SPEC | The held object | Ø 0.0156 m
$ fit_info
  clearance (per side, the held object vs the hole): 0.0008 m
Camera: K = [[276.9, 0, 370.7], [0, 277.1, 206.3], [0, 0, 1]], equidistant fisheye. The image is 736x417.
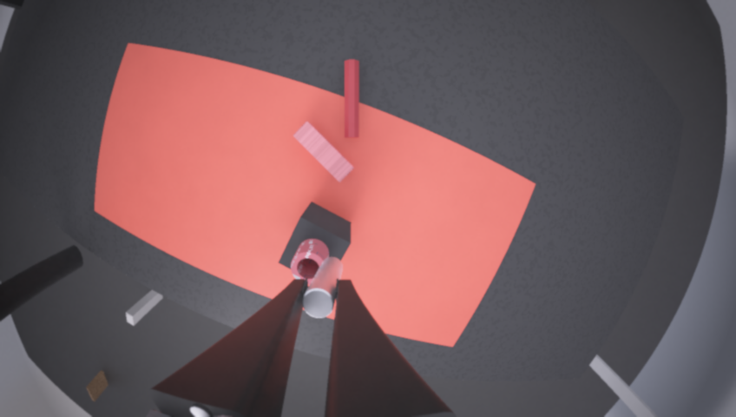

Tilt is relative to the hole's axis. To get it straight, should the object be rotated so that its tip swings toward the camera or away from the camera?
Toward the camera
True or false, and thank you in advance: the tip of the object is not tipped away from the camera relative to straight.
False
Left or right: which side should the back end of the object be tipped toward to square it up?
Right
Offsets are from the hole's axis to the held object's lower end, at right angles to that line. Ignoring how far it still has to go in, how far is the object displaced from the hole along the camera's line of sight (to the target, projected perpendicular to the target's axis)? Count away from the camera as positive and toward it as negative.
-7.5 mm
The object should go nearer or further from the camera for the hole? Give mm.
Further, 7.5 mm.
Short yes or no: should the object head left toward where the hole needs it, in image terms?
Yes
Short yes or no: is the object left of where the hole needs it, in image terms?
No
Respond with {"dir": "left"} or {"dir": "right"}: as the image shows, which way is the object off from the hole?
{"dir": "right"}
